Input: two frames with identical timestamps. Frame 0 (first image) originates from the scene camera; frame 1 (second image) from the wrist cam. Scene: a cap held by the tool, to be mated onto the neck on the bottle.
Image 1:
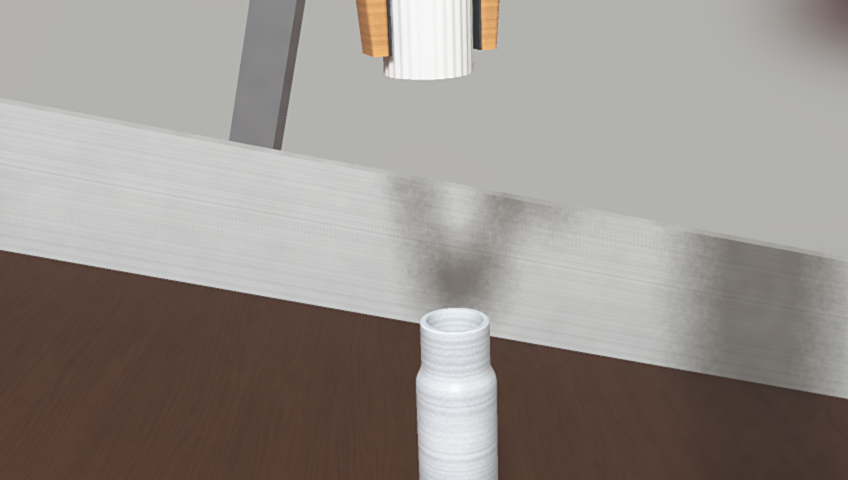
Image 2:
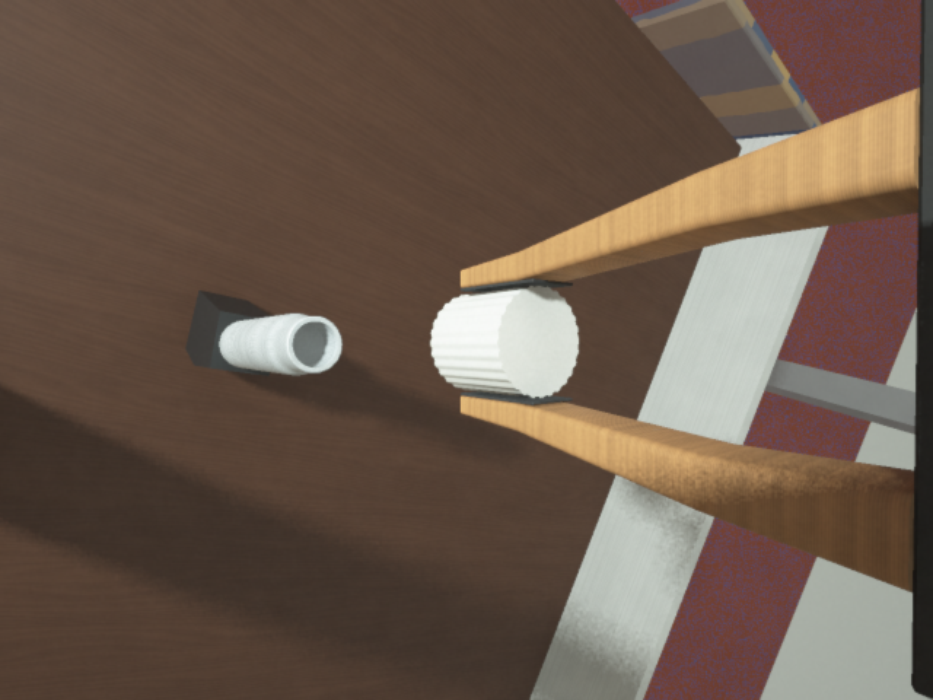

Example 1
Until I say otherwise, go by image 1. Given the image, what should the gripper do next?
Move the cap 6.4 mm to the right and 17.4 mm toward the viewer. Then push it straight on.
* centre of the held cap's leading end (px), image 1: [428, 72]
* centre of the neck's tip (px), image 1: [454, 319]
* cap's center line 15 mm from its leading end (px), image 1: [427, 25]
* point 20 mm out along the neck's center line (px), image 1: [453, 263]
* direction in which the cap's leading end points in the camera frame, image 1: [0.03, 0.95, 0.31]
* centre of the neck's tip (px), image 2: [315, 344]
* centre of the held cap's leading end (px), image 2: [470, 342]
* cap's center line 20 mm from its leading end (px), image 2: [513, 341]
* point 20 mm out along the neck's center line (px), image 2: [335, 344]
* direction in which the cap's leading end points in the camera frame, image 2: [-0.59, -0.01, 0.81]
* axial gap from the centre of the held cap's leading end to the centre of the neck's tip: 80.5 mm
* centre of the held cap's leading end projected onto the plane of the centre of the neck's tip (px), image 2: [357, 342]
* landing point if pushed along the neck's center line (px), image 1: [435, 302]

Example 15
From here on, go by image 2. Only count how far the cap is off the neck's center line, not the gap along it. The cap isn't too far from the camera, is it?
Yes, it is.

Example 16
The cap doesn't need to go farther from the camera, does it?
No, it doesn't.
